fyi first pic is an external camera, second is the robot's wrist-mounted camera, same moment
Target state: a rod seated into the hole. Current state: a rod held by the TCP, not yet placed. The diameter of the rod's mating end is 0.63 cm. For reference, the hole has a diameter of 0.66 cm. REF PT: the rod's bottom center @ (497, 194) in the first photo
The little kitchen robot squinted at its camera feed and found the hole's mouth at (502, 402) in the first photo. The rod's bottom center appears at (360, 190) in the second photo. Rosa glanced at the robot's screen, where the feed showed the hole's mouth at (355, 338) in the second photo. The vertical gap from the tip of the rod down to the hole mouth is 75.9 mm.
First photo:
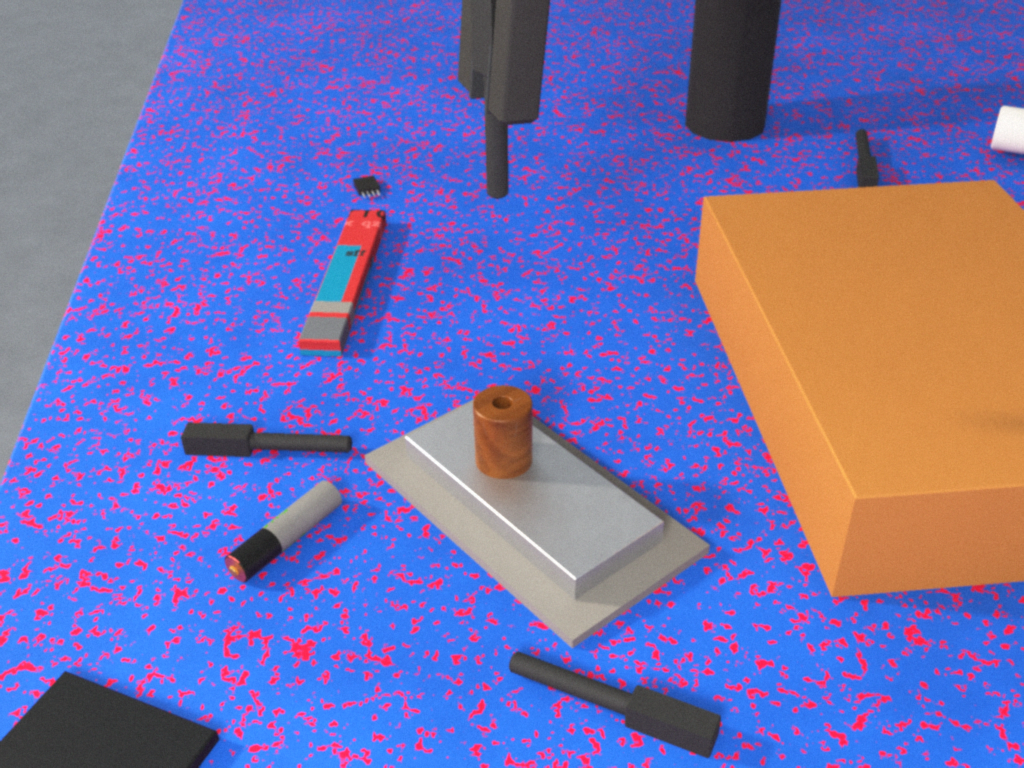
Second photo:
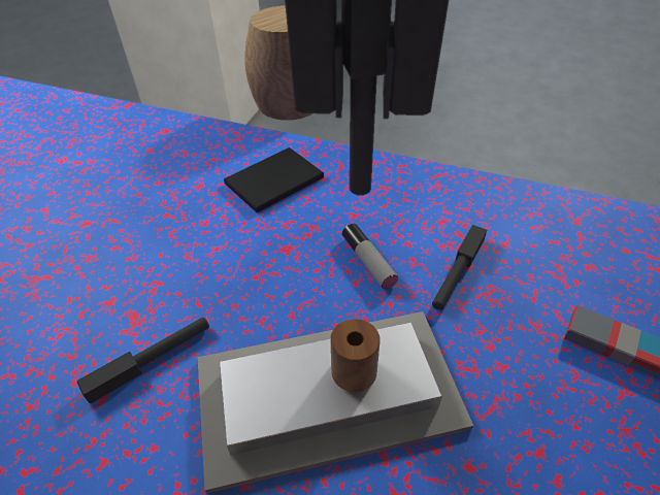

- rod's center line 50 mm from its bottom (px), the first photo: (494, 22)
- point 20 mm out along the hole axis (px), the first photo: (501, 353)
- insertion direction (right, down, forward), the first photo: [0.01, 0.80, 0.60]
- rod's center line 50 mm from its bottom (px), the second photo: (365, 9)
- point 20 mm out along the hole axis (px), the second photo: (356, 308)
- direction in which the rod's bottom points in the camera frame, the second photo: [0.02, 0.69, 0.72]
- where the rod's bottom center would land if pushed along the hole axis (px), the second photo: (355, 338)
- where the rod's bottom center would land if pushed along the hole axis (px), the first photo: (502, 402)
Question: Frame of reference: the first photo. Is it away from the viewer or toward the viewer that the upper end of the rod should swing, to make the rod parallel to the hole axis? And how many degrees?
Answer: 0.0°
